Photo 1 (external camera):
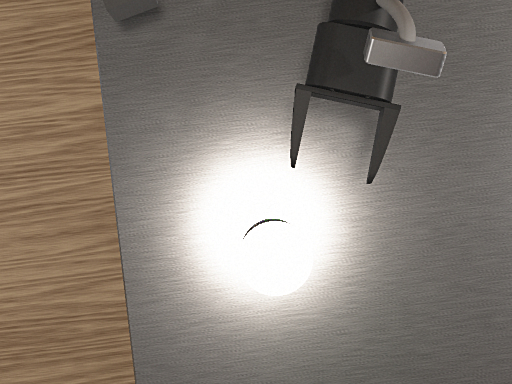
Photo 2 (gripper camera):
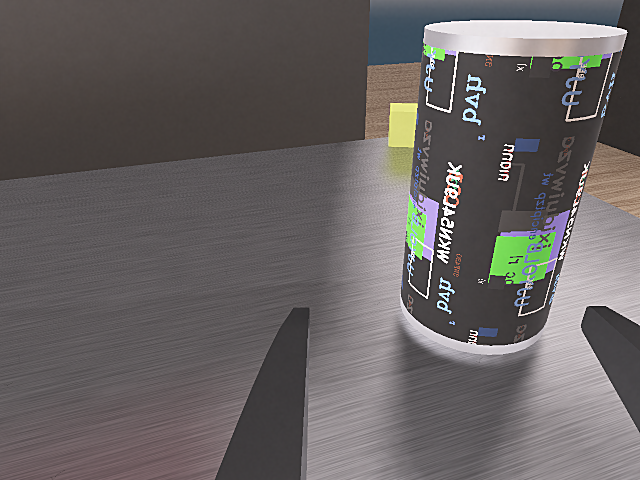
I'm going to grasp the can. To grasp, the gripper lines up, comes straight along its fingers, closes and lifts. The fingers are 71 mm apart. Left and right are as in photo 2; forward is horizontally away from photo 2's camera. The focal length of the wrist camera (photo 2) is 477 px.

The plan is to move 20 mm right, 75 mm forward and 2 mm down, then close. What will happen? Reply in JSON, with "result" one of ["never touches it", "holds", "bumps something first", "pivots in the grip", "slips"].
{"result": "bumps something first"}

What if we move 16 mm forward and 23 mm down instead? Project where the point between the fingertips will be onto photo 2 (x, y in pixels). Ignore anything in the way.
[425, 343]

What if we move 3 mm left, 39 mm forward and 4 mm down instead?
[409, 252]

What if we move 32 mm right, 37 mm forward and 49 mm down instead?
[493, 359]

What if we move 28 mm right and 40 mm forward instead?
[502, 240]

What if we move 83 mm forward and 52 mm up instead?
[410, 55]

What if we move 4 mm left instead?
[432, 316]
